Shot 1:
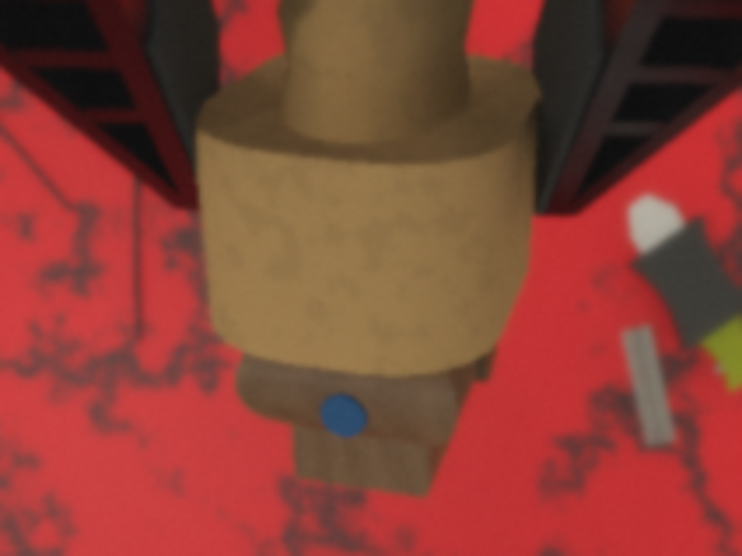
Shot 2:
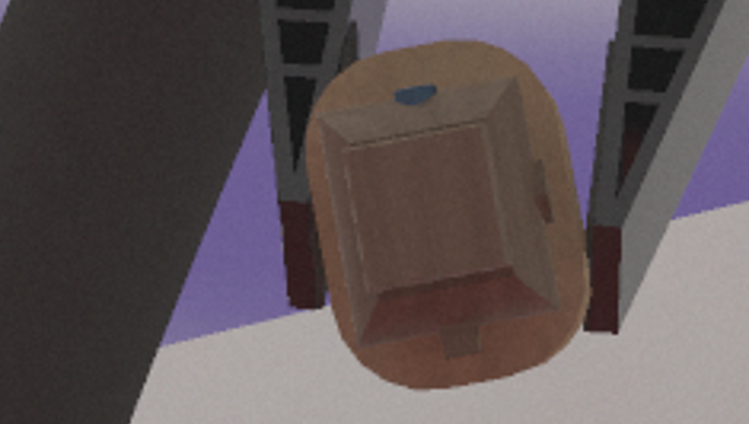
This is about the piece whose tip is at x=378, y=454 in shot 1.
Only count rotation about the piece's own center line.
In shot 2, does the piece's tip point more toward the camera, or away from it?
toward

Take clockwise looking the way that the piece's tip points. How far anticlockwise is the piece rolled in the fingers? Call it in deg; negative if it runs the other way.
-15

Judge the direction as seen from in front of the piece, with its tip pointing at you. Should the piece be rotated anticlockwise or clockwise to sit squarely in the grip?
clockwise

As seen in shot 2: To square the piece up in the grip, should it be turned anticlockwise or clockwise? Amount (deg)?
clockwise, 15°

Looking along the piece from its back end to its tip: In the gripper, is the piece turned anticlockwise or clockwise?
clockwise
